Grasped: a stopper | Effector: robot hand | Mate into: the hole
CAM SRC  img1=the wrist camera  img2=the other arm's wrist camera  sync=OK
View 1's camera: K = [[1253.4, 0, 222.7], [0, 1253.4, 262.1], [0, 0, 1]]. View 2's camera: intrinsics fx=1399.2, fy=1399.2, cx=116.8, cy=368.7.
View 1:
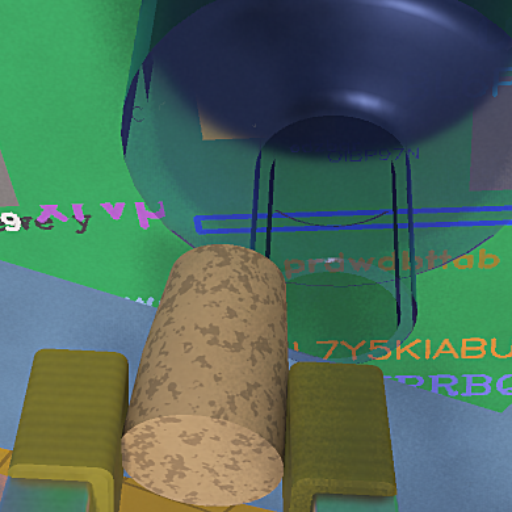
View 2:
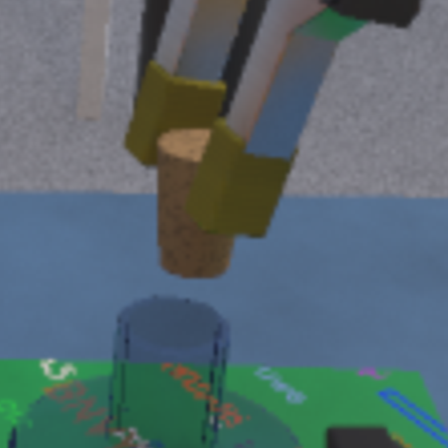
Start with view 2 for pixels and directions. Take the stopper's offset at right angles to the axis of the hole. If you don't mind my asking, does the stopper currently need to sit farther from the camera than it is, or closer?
closer
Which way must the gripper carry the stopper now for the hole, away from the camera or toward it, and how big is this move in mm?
Toward the camera, 17.3 mm.
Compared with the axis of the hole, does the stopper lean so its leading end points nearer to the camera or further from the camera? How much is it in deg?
nearer, 3 degrees
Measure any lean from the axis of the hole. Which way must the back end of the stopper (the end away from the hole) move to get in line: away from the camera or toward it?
Toward it
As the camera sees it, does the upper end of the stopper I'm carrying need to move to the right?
Yes
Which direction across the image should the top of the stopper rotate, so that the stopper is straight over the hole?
Right
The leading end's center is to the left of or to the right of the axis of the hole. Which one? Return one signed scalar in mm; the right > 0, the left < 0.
2.5
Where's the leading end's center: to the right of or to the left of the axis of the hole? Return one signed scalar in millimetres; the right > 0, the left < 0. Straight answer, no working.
2.5
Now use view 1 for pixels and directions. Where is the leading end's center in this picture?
x=227, y=283
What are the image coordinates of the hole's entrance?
x=331, y=316
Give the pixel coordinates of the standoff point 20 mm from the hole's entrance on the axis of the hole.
x=329, y=445
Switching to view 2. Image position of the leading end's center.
x=193, y=263
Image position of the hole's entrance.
x=174, y=324
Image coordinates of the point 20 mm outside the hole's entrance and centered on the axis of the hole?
x=184, y=233
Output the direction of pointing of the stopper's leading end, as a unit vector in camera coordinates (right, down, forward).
[-0.05, 0.87, 0.50]
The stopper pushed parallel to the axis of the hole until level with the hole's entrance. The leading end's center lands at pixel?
x=191, y=283
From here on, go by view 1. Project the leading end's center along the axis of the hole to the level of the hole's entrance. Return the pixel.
x=230, y=255
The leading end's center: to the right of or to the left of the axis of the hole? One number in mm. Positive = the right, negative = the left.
-13.3
